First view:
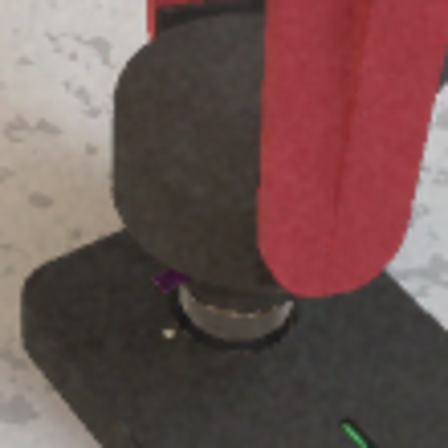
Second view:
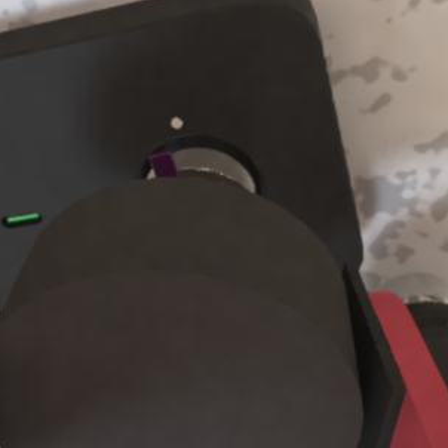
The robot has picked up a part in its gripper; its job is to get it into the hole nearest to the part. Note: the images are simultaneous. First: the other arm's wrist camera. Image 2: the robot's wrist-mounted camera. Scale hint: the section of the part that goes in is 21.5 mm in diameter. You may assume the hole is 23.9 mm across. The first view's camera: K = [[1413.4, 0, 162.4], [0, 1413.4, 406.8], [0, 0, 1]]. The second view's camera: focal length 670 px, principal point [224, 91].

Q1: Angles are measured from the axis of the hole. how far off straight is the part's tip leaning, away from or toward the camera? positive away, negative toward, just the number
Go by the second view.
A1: +2°
